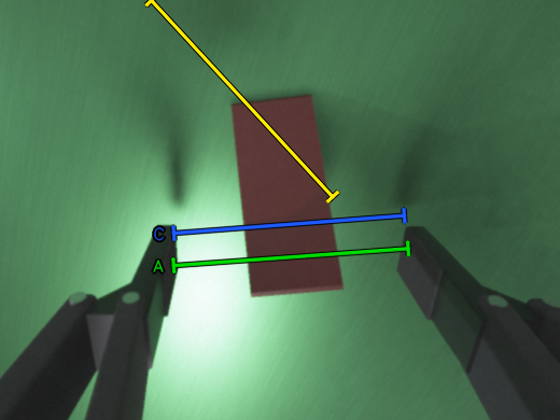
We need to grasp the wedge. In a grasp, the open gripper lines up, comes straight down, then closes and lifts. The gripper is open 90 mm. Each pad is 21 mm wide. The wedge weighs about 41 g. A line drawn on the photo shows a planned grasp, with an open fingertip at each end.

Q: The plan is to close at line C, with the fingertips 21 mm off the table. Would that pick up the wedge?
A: Yes
